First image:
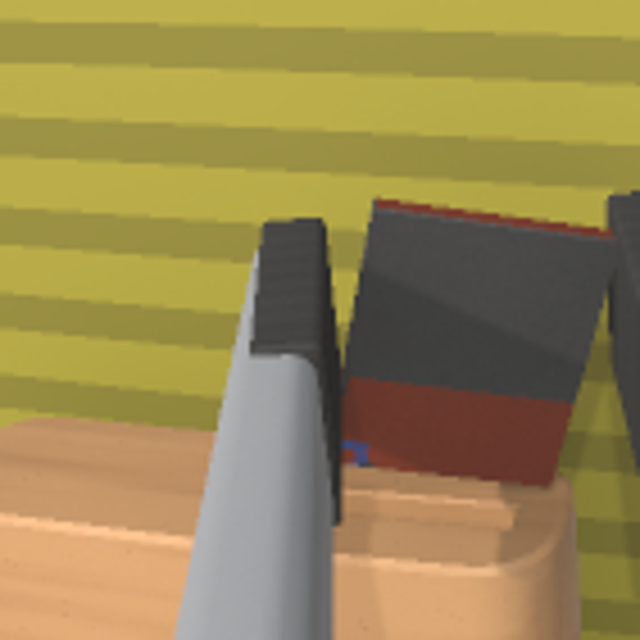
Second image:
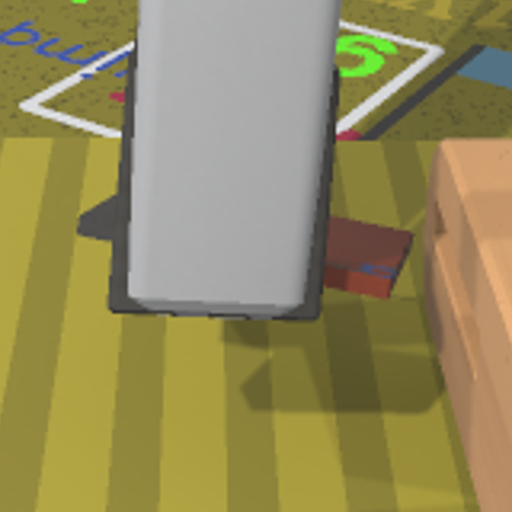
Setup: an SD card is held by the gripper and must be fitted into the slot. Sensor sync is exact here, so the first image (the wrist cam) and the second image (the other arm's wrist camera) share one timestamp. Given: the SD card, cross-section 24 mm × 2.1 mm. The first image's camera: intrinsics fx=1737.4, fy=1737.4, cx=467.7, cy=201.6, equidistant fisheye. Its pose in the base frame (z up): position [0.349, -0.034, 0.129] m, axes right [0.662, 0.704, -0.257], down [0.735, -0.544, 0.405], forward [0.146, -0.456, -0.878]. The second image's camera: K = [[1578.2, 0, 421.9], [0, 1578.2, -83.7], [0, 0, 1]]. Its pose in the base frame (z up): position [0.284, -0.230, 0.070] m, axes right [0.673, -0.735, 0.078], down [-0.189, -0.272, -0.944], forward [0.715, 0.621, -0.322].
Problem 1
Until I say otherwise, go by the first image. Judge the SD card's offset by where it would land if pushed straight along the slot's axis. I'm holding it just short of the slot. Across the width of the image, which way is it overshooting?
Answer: To the right.
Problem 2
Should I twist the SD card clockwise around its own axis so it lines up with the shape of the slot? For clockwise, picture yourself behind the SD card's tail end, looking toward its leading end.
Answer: yes
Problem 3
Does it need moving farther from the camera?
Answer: Yes.
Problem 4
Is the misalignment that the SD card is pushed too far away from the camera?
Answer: No
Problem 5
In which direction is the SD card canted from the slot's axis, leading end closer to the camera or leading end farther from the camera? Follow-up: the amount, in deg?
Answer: farther, 9.7°
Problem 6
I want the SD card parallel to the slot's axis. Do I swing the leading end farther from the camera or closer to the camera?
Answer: closer
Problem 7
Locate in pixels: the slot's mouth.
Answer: [394, 506]
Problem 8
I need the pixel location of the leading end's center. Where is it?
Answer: [438, 470]
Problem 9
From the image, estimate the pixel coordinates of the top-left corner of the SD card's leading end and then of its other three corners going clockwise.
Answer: [326, 450], [548, 475], [550, 488], [325, 463]
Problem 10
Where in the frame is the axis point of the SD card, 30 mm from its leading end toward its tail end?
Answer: [494, 236]
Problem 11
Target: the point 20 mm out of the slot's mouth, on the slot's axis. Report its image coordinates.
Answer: [376, 343]
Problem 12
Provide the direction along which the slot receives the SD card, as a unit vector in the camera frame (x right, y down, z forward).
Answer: [0.08, 0.91, 0.40]
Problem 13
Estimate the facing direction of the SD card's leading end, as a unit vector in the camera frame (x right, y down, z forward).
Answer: [-0.19, 0.83, 0.52]
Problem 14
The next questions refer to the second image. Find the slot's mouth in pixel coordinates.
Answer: [454, 281]
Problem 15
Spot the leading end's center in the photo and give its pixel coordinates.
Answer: [402, 263]
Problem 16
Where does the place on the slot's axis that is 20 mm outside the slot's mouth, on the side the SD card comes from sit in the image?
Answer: [259, 284]
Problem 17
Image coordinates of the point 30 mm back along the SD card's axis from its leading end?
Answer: [129, 207]
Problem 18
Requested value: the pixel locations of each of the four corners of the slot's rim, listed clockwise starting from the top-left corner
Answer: [435, 199], [479, 337], [475, 376], [432, 234]
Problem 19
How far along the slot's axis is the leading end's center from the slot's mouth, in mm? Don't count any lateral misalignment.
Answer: 4.6 mm
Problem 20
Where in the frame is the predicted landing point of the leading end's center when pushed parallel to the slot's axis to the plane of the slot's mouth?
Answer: [445, 263]
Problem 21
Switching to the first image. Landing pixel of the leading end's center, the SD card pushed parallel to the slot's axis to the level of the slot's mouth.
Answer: [442, 506]
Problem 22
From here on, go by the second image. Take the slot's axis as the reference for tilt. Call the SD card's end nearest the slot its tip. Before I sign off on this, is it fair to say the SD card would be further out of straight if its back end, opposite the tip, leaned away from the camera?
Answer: Yes
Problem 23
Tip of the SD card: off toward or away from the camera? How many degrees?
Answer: Toward, 12.2°
